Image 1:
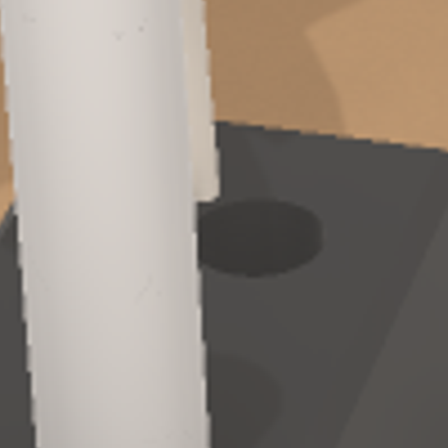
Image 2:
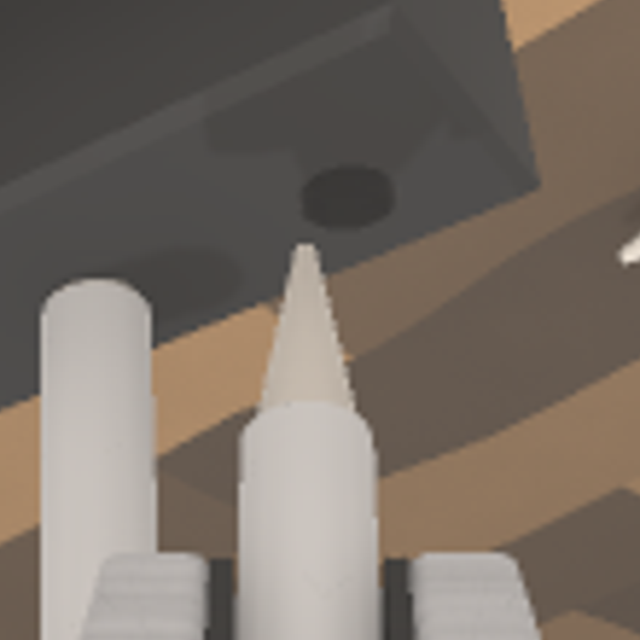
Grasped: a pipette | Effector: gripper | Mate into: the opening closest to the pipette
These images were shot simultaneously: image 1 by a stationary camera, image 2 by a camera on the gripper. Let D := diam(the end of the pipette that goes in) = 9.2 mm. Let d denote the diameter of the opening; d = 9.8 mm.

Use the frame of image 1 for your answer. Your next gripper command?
Swing the pipette's tail end 10° to the right and 6° toward the viewer, pivoting on its tip. Shift the pipette 3.3 mm to the right and 3.1 mm away from the viewer. Then push it straight in.
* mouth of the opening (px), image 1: (257, 237)
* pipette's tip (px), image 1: (207, 195)
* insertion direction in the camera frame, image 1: [0.08, 0.87, 0.48]
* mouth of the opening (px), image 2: (347, 198)
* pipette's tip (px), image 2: (305, 250)
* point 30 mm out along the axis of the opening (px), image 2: (378, 468)
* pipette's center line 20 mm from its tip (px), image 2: (306, 404)
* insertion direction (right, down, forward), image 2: [-0.07, -0.81, 0.59]
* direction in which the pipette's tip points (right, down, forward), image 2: [0.00, -0.68, 0.73]
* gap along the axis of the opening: 5.8 mm
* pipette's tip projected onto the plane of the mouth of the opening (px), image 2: (300, 202)
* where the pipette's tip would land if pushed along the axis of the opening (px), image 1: (211, 264)
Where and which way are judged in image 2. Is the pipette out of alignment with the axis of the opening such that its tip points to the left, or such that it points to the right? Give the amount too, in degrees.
3° right
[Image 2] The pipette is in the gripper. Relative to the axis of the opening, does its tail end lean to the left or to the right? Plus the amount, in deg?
3° left
